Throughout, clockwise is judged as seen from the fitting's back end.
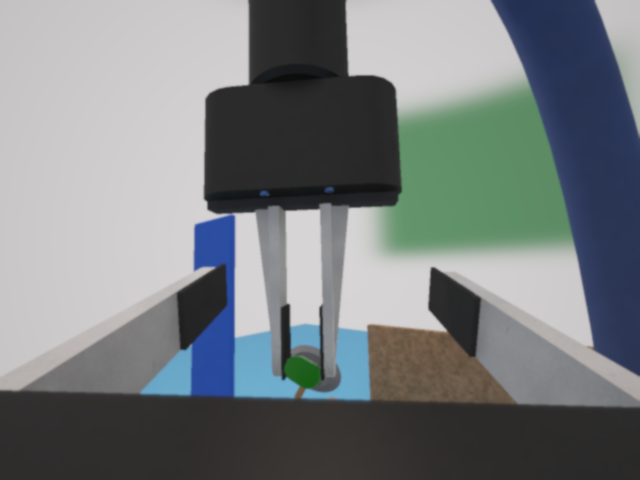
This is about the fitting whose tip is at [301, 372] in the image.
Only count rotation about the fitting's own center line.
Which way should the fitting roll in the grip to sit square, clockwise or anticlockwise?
clockwise

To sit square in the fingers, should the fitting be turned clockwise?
yes
